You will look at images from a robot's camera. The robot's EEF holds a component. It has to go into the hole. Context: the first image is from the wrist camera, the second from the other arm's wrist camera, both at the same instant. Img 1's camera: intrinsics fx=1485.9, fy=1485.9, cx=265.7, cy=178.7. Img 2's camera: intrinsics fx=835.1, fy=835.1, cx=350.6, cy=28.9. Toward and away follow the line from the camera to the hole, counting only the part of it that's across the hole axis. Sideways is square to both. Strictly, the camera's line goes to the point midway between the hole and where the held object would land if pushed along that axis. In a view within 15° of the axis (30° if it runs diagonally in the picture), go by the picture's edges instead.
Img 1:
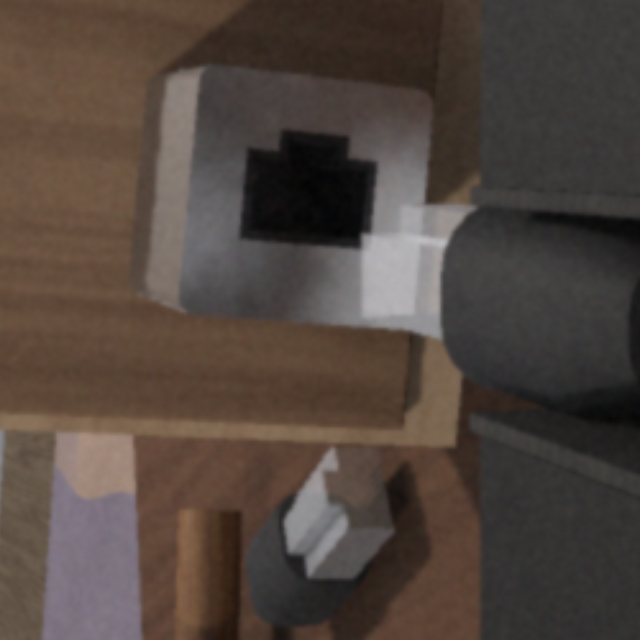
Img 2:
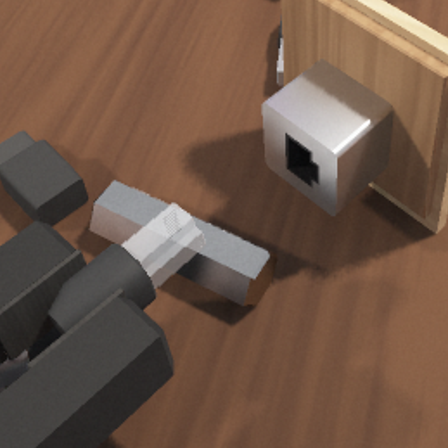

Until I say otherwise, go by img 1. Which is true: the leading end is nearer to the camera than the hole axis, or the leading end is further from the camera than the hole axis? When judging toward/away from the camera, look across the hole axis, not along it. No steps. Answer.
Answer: Nearer
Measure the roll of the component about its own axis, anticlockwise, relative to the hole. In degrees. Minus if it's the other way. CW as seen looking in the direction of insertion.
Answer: 6
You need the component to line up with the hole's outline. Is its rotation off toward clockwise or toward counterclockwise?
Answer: It's off toward counterclockwise.
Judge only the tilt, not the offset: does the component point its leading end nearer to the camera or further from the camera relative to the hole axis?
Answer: Nearer
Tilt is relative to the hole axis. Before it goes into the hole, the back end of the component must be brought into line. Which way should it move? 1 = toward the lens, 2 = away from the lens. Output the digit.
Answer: 1
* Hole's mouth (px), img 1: (309, 199)
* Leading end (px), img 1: (426, 272)
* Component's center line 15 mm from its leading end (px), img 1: (524, 292)
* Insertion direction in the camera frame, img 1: [-0.33, -0.02, 0.95]
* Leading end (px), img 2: (189, 225)
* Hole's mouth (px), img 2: (299, 160)
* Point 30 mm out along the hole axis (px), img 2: (206, 238)
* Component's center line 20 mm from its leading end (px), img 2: (117, 285)
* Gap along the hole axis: 31 mm
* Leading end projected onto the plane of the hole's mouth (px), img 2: (284, 146)
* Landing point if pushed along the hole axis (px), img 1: (295, 248)
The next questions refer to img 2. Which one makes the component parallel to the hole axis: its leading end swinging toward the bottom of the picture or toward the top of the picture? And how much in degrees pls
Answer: 1° down
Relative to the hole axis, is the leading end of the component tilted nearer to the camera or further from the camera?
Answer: Nearer
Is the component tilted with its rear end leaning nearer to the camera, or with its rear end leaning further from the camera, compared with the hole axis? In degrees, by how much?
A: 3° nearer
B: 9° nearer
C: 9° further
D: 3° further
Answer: D
